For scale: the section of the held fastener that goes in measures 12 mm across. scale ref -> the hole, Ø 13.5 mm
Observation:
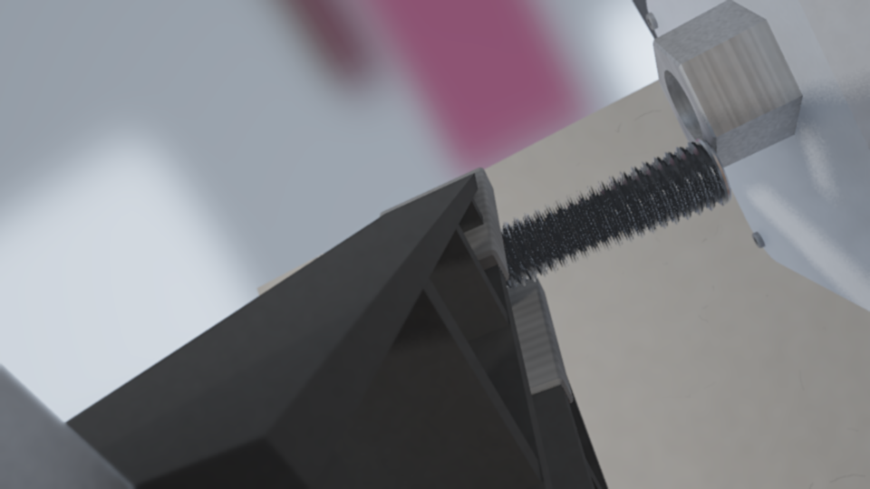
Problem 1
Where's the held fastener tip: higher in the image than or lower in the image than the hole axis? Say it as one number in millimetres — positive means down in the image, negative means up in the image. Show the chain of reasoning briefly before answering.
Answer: Tip at (715, 169), hole at (683, 106)
Gap along the axis ≈ 0.5 mm
Pushed straight in, it lands at (718, 168)
Its miss has a component of 70.7 px down in the image
Scale that way ≈ 6.1 px/mm
Offset = 70.7 / 6.1 = 11.6 mm
=> 11.6
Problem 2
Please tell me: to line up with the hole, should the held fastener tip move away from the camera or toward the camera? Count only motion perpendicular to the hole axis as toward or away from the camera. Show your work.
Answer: Tip at (715, 169), hole at (683, 106)
Gap along the axis ≈ 0.5 mm
Pushed straight in, it lands at (718, 168)
Its miss has a component of 3.6 px toward the camera
Scale that way ≈ 1.22 px/mm
Offset = 3.6 / 1.22 = 3.0 mm
=> away
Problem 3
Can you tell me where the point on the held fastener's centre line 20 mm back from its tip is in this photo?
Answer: (597, 219)
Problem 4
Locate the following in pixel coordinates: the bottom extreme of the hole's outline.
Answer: (701, 143)
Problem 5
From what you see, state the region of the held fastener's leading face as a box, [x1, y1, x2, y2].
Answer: [699, 137, 732, 202]
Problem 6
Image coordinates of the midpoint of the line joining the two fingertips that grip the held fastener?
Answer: (465, 254)
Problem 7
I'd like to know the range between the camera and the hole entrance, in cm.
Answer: 11.2 cm
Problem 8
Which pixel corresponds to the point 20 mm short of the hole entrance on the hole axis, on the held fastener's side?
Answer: (572, 162)
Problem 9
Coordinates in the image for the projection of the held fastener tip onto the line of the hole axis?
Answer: (680, 108)
